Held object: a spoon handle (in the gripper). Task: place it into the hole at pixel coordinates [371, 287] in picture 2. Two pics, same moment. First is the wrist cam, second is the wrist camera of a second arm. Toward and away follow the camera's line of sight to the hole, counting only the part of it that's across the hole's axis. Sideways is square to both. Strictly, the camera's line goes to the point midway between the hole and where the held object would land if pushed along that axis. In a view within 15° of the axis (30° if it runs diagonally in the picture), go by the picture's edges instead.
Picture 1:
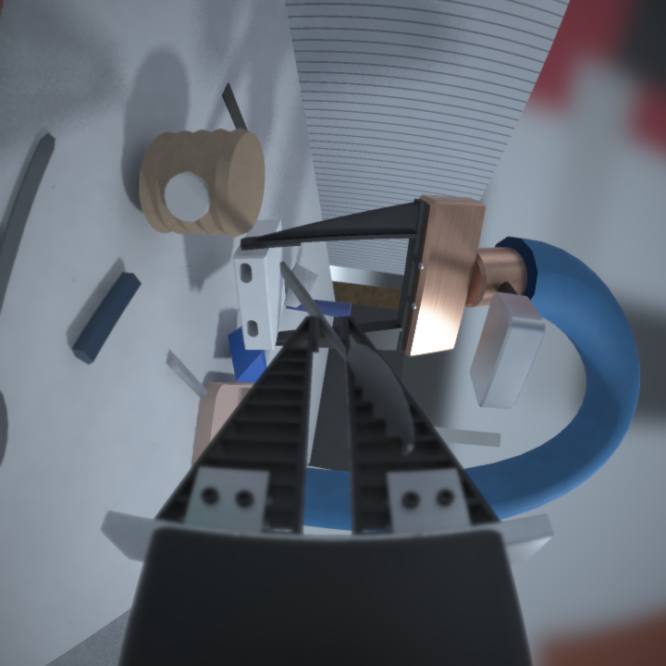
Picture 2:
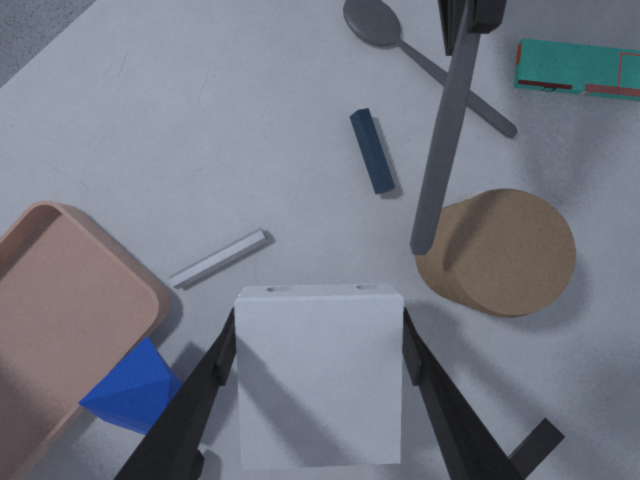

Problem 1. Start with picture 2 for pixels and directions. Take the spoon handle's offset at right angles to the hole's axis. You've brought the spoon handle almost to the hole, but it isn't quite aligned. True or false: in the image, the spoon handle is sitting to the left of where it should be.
False
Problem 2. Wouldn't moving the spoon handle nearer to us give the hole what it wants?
No
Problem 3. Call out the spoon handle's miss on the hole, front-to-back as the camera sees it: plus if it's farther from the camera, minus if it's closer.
-21 mm
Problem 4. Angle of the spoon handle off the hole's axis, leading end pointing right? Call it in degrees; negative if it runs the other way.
-8
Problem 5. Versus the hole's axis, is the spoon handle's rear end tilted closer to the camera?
yes
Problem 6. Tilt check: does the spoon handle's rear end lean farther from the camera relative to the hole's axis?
no
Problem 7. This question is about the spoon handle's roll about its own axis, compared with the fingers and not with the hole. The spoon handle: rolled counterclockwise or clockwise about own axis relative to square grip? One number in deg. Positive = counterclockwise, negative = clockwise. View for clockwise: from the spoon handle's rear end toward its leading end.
1
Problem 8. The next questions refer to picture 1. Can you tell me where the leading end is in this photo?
(281, 266)
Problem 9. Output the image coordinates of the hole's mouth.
(245, 273)
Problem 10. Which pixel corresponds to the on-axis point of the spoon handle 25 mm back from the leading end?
(293, 282)
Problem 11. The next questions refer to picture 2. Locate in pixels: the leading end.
(418, 254)
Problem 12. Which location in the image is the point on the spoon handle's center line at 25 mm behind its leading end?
(433, 190)
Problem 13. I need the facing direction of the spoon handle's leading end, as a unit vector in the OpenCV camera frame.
[-0.06, 0.89, 0.46]
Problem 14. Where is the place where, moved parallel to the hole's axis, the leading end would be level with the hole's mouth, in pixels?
(417, 303)
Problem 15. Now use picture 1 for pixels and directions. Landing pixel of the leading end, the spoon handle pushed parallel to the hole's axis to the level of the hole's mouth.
(285, 253)
